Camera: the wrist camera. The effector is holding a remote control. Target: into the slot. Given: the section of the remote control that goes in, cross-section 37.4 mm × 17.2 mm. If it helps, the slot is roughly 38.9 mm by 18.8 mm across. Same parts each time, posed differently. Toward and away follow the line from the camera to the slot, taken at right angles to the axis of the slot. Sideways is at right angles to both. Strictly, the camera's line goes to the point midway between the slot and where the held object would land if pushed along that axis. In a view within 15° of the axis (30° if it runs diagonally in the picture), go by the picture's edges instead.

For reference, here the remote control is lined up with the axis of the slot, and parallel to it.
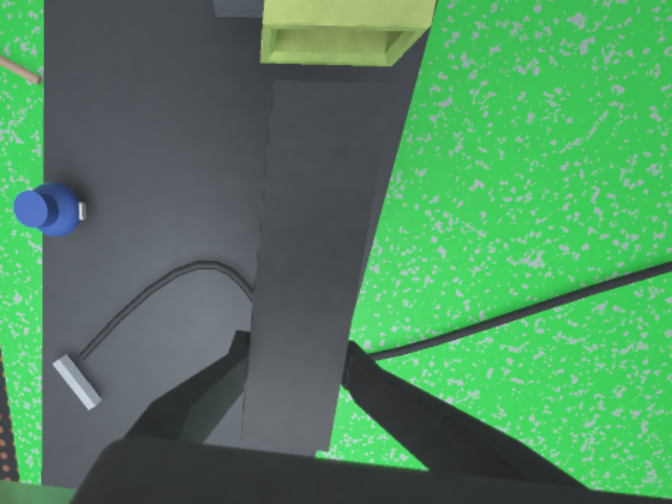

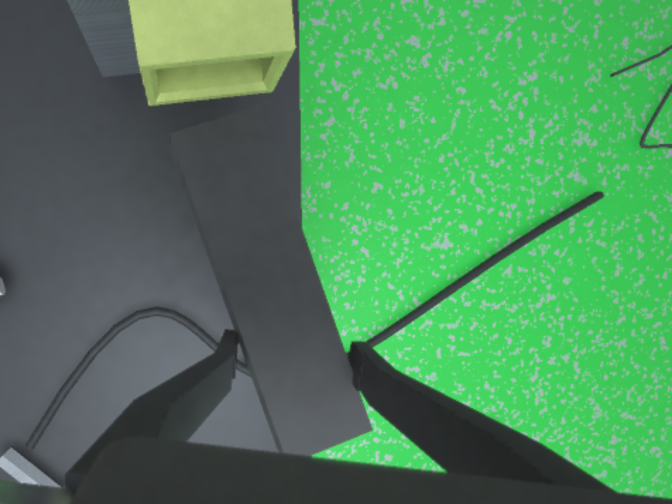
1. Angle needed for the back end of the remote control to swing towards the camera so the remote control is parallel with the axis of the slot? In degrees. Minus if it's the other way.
-6.5

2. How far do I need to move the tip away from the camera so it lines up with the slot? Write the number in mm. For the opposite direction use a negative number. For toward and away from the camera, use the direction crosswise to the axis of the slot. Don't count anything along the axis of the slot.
-22.1

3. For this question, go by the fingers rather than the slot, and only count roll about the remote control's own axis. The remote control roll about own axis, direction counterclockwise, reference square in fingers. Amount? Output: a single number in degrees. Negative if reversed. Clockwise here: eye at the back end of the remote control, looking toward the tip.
-10.1

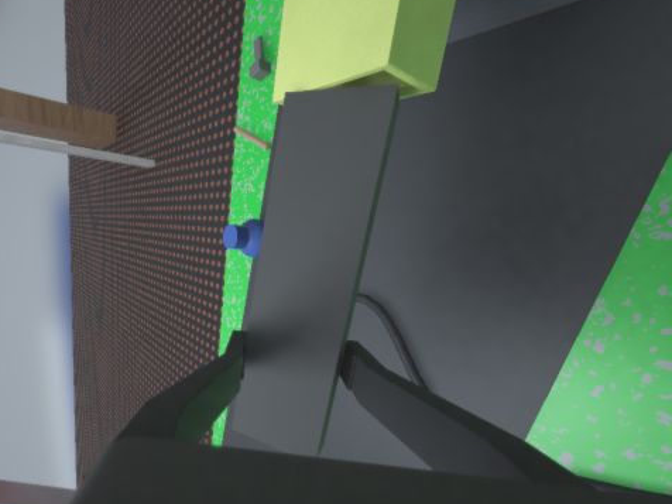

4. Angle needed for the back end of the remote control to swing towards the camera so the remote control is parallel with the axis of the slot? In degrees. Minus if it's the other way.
-2.8

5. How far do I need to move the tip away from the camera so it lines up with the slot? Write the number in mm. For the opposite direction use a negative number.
2.0

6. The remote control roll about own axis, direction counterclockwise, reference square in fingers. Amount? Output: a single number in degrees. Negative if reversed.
24.2

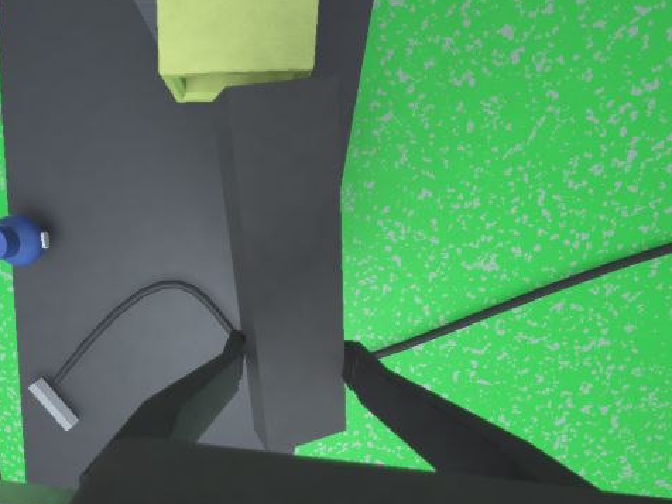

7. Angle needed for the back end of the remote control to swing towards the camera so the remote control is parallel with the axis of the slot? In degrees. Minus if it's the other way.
5.5

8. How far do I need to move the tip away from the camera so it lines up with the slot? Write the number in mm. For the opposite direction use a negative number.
9.1

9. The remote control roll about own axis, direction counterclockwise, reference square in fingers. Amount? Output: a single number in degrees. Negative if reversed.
-21.0

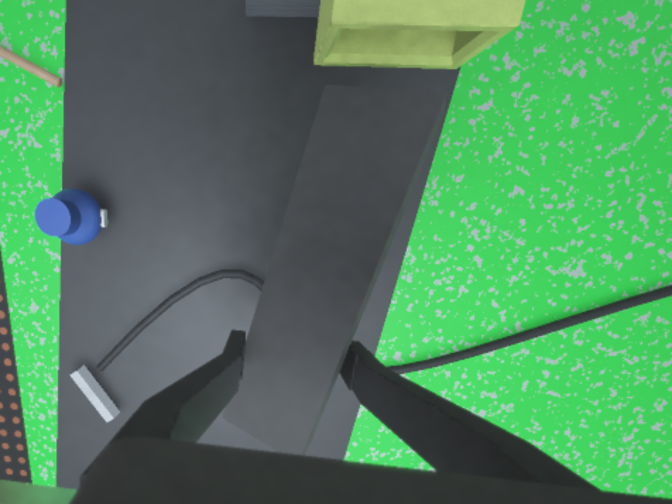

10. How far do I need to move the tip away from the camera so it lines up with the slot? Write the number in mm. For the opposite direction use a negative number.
-8.3

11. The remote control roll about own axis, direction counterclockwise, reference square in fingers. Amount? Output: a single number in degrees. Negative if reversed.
26.8

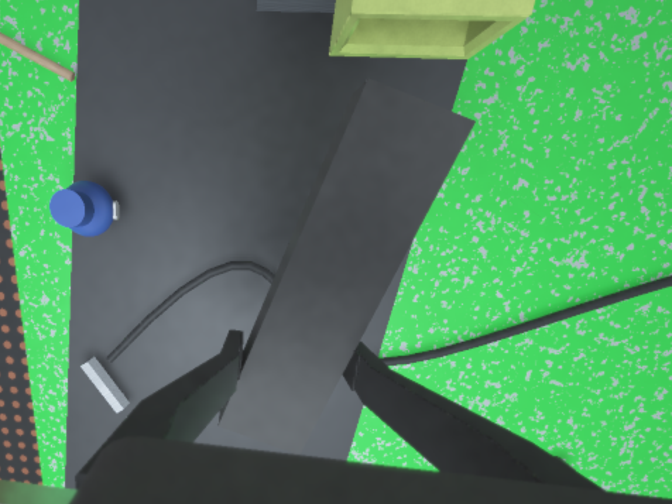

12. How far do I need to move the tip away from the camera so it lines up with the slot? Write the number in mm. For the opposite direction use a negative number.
-3.5

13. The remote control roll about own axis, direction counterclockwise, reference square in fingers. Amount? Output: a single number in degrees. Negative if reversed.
-1.8

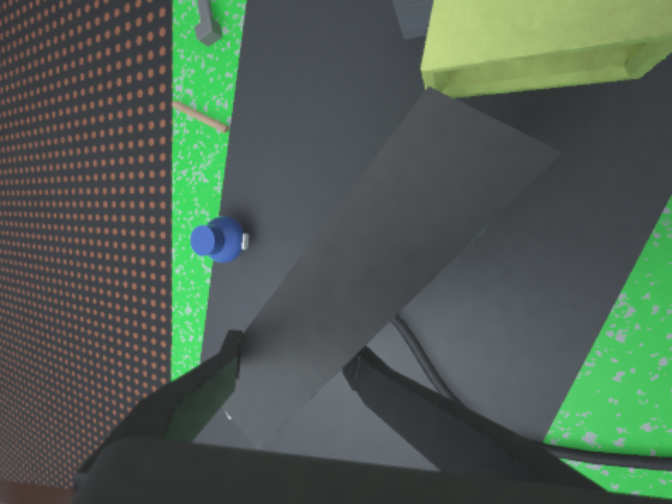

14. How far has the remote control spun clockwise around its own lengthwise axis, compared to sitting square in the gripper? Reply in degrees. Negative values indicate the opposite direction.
-35.2

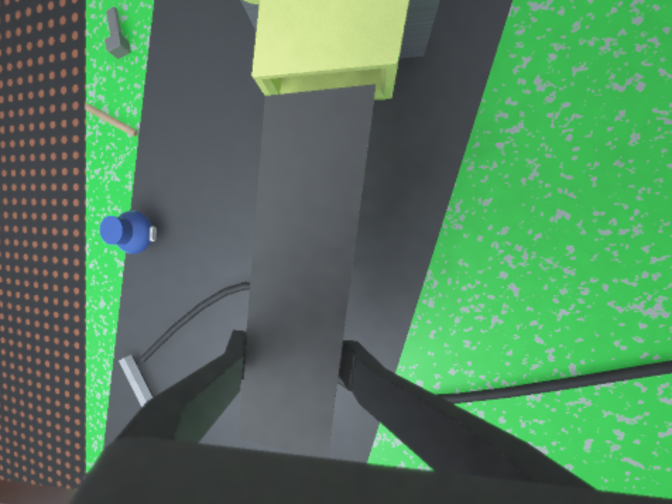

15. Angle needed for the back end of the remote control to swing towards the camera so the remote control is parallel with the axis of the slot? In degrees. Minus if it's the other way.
-0.6

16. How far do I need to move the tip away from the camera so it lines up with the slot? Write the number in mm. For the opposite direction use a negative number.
4.9

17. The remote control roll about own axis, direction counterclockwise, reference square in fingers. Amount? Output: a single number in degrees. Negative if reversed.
16.9
